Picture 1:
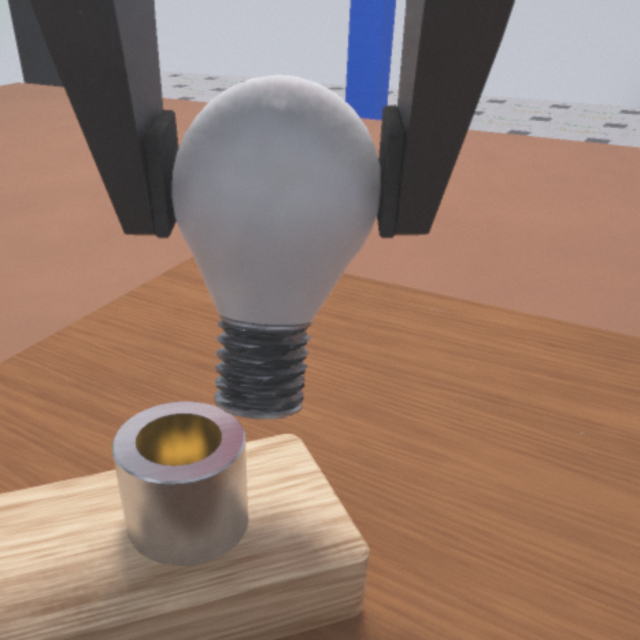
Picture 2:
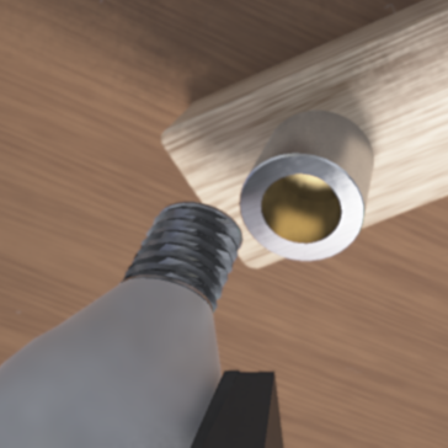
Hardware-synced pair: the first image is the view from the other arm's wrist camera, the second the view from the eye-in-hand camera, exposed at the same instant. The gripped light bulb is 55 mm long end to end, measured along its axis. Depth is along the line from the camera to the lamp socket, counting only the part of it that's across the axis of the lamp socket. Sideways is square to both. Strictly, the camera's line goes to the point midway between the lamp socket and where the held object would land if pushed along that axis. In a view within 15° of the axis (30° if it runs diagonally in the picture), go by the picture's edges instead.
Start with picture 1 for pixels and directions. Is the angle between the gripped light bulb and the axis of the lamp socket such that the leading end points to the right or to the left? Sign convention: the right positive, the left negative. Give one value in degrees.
-7
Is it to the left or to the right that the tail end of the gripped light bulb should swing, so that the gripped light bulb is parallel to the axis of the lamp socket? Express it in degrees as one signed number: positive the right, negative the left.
-7
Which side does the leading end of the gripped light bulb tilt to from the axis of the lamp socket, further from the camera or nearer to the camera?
nearer
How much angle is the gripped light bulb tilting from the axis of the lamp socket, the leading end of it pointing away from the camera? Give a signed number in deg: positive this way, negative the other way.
-15
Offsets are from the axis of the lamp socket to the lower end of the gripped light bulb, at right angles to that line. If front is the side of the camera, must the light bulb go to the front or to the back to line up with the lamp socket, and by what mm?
To the back, 6.8 mm.
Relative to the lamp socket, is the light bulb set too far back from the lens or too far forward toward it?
Too far forward toward the lens, 6.8 mm.
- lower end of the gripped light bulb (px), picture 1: (258, 405)
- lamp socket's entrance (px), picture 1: (178, 438)
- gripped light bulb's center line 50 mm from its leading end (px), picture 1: (282, 110)
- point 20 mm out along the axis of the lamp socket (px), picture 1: (169, 352)
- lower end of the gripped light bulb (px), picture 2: (201, 227)
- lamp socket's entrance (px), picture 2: (301, 210)
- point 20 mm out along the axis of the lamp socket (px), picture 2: (278, 271)
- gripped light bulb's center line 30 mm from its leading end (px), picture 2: (126, 385)
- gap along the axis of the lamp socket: 11.5 mm
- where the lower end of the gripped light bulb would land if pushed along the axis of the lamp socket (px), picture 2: (221, 195)
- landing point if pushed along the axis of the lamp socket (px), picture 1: (259, 453)
